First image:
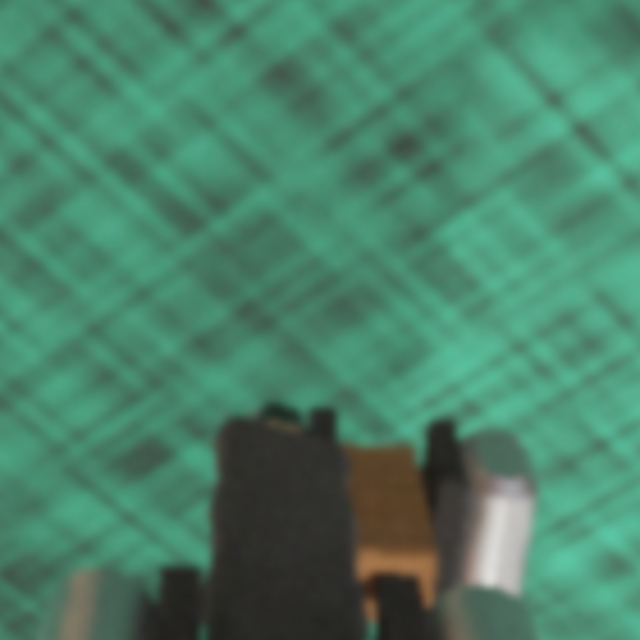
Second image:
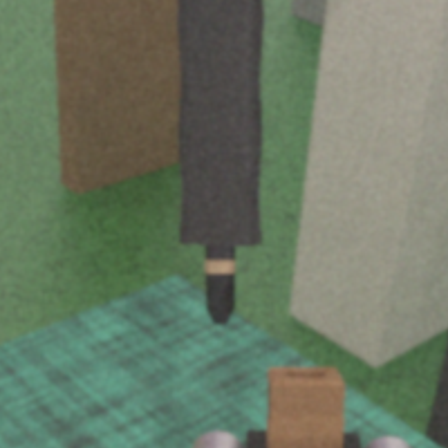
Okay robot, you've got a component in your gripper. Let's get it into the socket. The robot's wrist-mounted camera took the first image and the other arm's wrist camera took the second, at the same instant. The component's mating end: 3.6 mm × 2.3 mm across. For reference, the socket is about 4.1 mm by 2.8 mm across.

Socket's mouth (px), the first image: [387, 588]
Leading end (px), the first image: [280, 408]
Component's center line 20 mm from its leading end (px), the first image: [283, 510]
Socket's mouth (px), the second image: [305, 373]
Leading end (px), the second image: [220, 324]
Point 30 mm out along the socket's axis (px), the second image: [311, 77]
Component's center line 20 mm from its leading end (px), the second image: [220, 155]
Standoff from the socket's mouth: 2 mm
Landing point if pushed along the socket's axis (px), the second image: [220, 340]
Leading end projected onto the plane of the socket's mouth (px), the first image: [280, 400]
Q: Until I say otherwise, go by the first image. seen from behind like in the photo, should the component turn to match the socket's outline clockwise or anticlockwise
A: anticlockwise
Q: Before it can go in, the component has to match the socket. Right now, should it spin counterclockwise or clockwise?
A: counterclockwise
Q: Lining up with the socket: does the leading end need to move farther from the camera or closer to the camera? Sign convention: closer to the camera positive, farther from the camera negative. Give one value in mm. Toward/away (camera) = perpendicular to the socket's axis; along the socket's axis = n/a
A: -16
